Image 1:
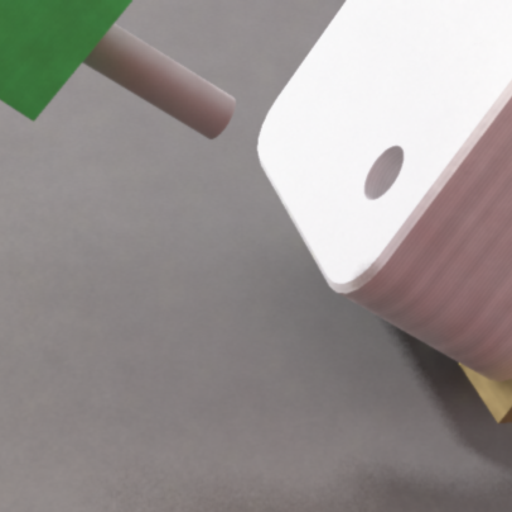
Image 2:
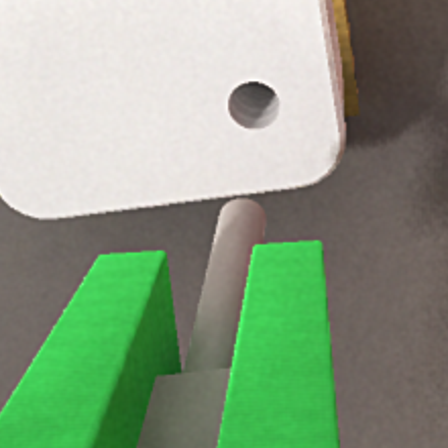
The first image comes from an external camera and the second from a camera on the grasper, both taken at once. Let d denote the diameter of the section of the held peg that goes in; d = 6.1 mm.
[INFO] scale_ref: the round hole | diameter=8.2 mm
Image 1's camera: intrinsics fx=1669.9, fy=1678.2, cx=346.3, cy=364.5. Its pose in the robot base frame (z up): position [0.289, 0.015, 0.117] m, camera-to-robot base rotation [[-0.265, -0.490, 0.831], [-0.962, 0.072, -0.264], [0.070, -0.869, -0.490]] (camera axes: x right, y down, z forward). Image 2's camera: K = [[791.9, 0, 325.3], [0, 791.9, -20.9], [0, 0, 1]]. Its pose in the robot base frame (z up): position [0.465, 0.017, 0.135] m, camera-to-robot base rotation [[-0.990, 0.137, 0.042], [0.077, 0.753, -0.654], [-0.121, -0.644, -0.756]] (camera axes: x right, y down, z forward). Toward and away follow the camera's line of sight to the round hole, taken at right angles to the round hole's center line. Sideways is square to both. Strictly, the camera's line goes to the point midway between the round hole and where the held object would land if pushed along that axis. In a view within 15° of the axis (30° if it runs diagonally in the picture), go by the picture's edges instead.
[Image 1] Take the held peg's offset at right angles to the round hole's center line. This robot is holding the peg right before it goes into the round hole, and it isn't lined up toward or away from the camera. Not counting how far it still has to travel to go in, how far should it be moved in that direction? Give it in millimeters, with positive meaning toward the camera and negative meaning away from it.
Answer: +1.3 mm

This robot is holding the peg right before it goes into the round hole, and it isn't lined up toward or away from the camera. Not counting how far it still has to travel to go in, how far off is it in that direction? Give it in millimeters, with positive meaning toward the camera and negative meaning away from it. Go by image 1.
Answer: -1.3 mm
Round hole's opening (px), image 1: (383, 172)
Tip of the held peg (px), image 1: (221, 118)
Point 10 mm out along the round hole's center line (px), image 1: (325, 136)
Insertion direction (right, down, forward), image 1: [0.77, 0.42, 0.49]
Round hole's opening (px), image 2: (253, 105)
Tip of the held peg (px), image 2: (242, 218)
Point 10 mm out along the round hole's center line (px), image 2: (247, 135)
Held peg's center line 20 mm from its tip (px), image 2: (223, 326)
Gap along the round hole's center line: 23.1 mm
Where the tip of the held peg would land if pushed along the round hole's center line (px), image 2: (257, 135)
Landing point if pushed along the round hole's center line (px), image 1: (360, 203)

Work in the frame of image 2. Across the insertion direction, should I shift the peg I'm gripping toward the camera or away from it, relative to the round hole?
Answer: I should shift it toward the camera.

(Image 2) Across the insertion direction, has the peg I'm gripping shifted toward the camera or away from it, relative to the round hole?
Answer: It has shifted away from the camera.
